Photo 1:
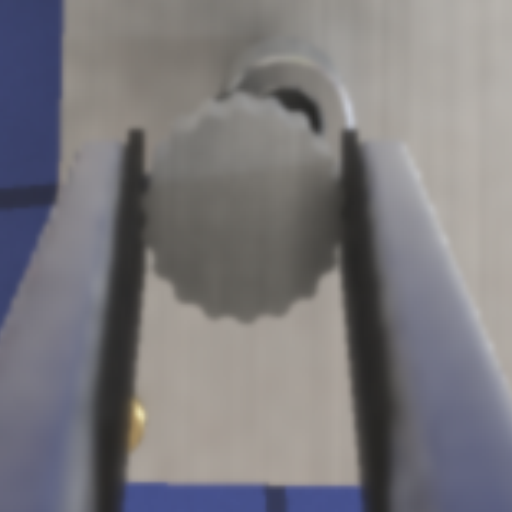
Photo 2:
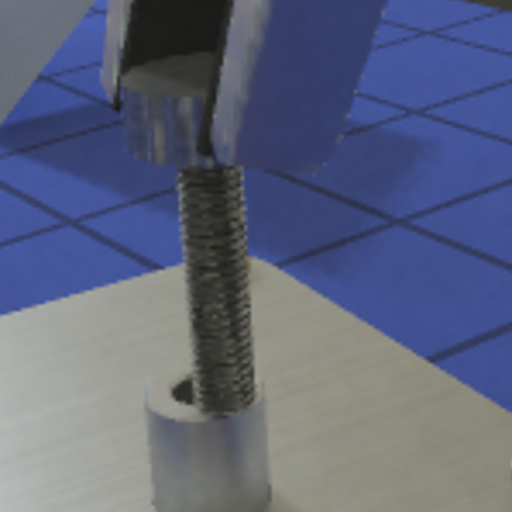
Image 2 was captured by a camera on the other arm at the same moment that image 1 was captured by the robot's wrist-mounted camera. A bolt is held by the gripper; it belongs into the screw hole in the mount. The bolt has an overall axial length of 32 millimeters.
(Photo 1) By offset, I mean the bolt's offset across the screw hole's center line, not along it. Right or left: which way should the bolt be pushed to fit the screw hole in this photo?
It should be pushed to the right.
